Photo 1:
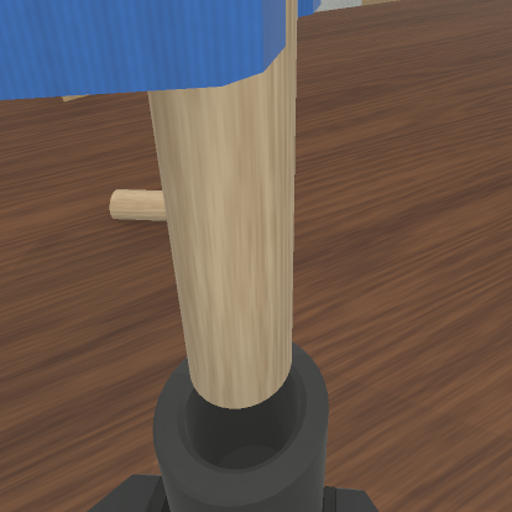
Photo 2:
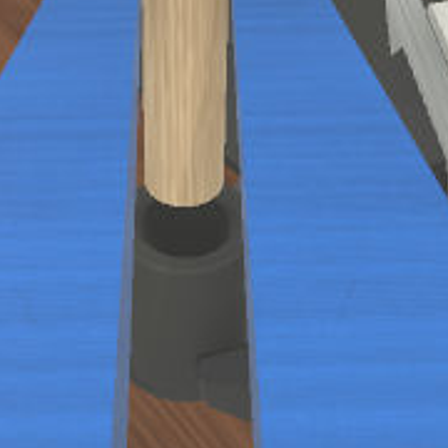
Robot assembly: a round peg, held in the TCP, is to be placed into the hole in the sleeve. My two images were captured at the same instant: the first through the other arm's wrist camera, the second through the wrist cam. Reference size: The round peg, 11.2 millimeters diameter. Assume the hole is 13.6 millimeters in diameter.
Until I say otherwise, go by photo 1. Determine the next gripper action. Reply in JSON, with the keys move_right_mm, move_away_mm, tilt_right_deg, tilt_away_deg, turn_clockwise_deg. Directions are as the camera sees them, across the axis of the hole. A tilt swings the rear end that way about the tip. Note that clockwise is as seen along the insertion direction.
{"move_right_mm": -0.2, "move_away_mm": -0.2, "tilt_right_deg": -1, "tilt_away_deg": 0, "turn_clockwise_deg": 0}

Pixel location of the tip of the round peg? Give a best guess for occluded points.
[241, 358]

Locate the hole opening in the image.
[242, 401]

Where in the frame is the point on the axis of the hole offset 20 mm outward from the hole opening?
[232, 276]

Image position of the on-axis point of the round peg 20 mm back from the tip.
[232, 212]

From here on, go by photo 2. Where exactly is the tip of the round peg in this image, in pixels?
[184, 179]

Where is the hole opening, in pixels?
[185, 220]

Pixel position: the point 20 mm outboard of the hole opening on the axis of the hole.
[186, 110]

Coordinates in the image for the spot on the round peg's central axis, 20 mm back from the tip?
[184, 65]

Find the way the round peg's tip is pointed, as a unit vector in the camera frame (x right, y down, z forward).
[-0.01, 0.86, 0.50]

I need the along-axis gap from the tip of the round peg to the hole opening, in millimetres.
7.5 mm

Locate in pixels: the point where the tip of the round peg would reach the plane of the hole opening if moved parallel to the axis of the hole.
[183, 219]

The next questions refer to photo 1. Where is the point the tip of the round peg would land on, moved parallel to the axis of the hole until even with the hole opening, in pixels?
[244, 399]
